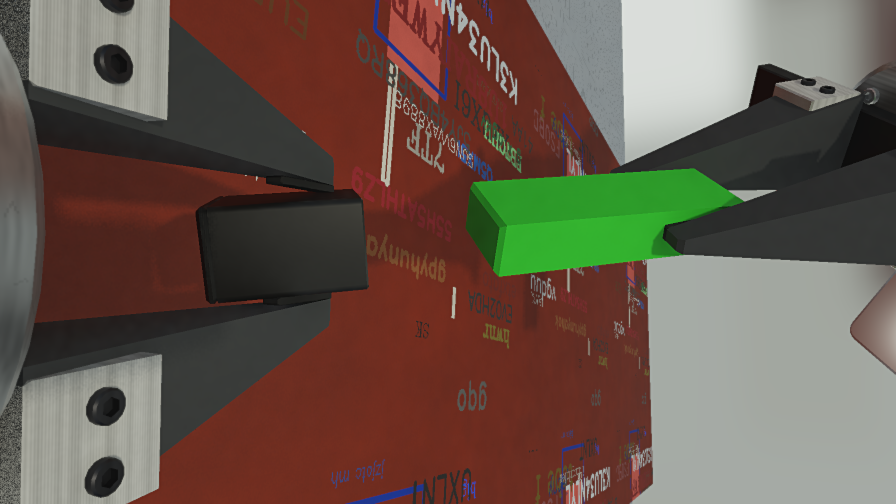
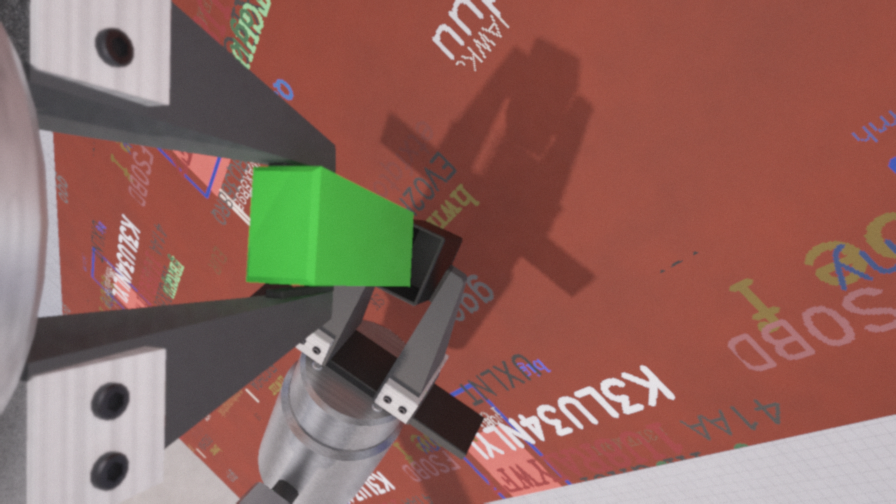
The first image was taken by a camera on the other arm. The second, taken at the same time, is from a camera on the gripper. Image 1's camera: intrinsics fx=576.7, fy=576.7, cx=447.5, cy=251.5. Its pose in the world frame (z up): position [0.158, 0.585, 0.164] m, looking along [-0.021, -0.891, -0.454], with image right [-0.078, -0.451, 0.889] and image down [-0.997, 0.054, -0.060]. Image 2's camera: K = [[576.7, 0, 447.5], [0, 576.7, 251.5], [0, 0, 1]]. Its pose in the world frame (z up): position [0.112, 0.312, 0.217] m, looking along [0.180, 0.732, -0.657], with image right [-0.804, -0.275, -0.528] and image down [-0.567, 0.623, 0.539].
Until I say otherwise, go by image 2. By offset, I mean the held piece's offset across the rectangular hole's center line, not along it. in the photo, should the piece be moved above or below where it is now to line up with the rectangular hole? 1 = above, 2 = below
2
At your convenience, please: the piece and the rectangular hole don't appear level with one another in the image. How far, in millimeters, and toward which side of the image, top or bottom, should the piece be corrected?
Toward the bottom, 4.9 mm
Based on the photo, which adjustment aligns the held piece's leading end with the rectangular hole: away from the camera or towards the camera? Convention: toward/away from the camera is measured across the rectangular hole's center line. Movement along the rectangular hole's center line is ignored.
away
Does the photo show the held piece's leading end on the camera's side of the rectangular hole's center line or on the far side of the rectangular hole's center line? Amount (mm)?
camera's side, 4.5 mm
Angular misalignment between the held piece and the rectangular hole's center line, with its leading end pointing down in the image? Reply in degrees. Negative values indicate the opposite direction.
4
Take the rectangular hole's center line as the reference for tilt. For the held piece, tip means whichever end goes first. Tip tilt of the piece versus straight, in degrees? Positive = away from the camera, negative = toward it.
+3°
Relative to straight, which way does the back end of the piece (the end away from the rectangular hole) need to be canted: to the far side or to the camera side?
Far side
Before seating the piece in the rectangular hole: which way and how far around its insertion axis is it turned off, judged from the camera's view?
counterclockwise 23°
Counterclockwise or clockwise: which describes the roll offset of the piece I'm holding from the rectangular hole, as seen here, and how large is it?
Counterclockwise, 23°.
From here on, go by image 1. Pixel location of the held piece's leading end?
(481, 228)
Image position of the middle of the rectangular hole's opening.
(360, 234)
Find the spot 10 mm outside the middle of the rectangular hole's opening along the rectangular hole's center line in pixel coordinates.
(403, 231)
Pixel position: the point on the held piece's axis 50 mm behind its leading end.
(647, 213)
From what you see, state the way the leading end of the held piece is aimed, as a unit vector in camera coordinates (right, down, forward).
[-0.95, 0.09, -0.30]
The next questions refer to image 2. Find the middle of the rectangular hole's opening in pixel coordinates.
(407, 261)
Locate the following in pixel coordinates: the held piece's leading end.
(390, 248)
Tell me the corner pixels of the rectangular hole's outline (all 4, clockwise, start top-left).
(401, 220), (441, 239), (414, 302), (374, 283)
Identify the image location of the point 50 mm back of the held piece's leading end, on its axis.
(328, 234)
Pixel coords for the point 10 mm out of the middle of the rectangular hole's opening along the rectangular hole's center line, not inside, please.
(399, 262)
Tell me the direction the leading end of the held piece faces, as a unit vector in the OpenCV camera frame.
[0.19, 0.06, 0.98]
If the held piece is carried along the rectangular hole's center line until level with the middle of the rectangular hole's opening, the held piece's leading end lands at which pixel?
(418, 247)
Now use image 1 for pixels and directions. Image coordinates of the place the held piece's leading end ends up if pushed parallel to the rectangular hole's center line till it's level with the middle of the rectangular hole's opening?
(359, 237)
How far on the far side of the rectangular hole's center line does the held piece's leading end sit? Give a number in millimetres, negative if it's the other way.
6.7
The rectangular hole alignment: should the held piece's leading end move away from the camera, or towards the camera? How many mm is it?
towards, 6.7 mm
